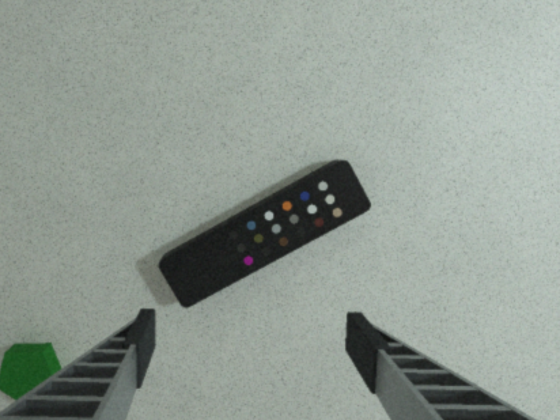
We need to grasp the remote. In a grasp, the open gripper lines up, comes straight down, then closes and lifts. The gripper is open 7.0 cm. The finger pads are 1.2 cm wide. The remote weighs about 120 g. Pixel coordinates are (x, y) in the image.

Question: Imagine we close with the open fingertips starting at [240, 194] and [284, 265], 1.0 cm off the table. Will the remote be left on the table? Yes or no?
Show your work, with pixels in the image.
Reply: Way in: clear.
The fingers overlap it by 0.9 cm from their tips.
Width at the pads: 4.6 cm
Once gripped, the pads press on it head-on.
Weight: about 120 g
Center of mass: [261, 233], 0.1 cm horizontally from the middle of where it's gripped
The pads can hold that.
Answer: No
